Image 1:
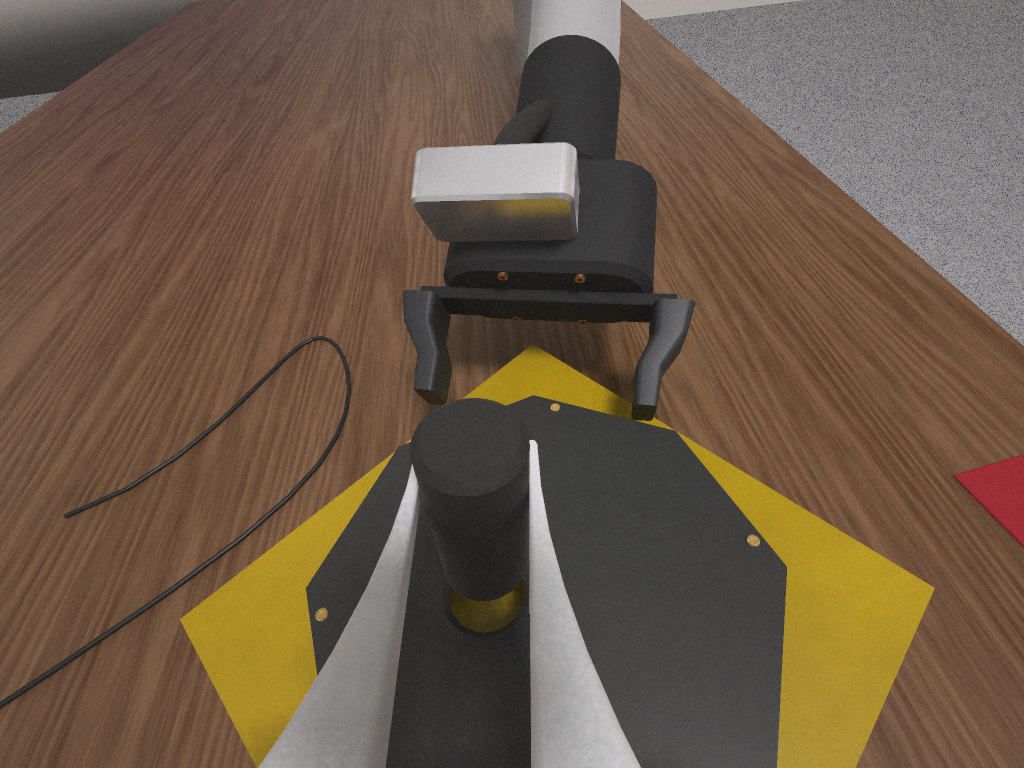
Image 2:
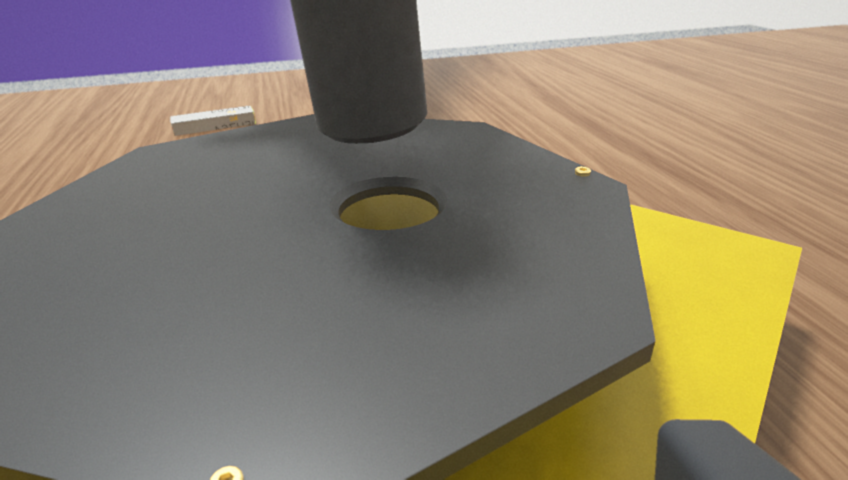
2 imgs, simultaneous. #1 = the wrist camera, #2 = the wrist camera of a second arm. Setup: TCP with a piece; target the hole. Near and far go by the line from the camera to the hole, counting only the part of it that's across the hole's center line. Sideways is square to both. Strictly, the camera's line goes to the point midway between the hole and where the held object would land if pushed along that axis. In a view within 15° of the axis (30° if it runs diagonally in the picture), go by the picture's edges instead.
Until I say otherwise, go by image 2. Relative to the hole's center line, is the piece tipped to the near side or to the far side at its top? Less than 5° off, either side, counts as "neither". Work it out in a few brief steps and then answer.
If it were straight, the piece would be seen about 71° from end-on
It's seen about 71° from end-on
Its top leans 71 - 71 = 0°
Answer: neither
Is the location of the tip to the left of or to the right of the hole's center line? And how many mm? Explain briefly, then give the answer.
Tip at (373, 125), hole at (388, 200)
Gap along the axis ≈ 20.3 mm
Pushed straight in, it lands at (379, 204)
Its miss has a component of 9.5 px left
Scale that way ≈ 3.97 px/mm
Offset = 9.5 / 3.97 = 2.4 mm
Answer: Left, 2.4 mm
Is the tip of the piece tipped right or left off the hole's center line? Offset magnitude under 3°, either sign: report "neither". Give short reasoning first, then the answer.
Tip at (373, 125)
20 mm back along its center line: (359, 35)
If it were straight, that would be at (366, 34)
The difference has a component of 7.0 px left
At about 4.73 px/mm, that's 7.0 / 4.73 = 1.5 mm
Its top leans asin(1.5 / 20) = 4° that way, so its tip points right
Answer: Right
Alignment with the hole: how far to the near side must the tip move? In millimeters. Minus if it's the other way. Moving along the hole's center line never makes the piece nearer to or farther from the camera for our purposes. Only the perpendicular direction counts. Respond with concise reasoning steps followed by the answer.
Image 2: tip at (373, 125), hole at (388, 200)
Image 1: tip at (485, 560), hole at (486, 589)
Let g be the gap along the axis, d the offset away from image 2's camera, and s the offset to the right in image 2
s ≈ -2.4 mm
In image 2 it looks 17.5 mm out along the axis: 0.89 g + 0.45 d = 17.5
In image 1 it looks 7.7 mm out along the axis: 0.36 g - 0.85 d + 0.39 s = 7.7
Solving: g = 20.4 mm, d = -1.5 mm
Answer: -1.5
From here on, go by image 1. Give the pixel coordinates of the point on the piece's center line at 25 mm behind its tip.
(480, 522)
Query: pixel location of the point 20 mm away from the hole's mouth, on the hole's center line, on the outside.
(477, 565)
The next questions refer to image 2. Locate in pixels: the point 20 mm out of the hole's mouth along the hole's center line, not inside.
(383, 124)
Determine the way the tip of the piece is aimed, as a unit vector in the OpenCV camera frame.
[0.10, 0.85, 0.53]
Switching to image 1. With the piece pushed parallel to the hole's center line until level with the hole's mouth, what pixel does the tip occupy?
(493, 584)
